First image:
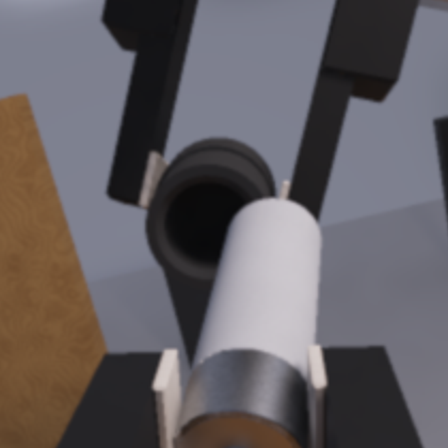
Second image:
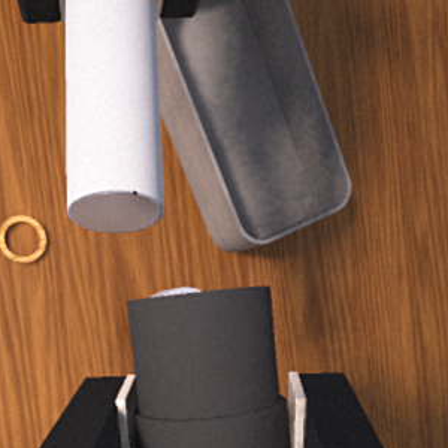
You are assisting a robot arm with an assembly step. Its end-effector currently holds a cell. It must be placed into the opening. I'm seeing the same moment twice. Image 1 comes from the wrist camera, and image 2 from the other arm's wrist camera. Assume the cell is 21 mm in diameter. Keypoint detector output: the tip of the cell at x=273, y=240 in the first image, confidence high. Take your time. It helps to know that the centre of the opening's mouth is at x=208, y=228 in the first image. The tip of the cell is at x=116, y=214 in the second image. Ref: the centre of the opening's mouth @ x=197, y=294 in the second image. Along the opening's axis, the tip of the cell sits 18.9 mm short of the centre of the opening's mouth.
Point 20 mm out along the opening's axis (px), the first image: x=201, y=249
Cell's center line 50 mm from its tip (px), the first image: x=250, y=380
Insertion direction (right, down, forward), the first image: [0.12, -0.37, 0.92]
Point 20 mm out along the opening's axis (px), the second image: x=188, y=204
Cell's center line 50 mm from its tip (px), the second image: x=111, y=14
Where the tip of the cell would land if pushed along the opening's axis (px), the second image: x=125, y=301
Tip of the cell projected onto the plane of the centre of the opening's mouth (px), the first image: x=273, y=221

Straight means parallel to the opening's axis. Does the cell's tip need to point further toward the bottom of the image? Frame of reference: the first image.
Yes

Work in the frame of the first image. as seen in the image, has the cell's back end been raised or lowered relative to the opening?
it's been lowered.

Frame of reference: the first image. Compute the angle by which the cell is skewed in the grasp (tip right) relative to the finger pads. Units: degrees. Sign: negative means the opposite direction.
5

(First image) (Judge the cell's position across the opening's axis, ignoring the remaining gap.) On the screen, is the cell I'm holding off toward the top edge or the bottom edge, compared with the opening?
top

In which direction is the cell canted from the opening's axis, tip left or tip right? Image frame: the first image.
Right

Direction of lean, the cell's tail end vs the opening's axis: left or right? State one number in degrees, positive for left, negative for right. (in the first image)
4
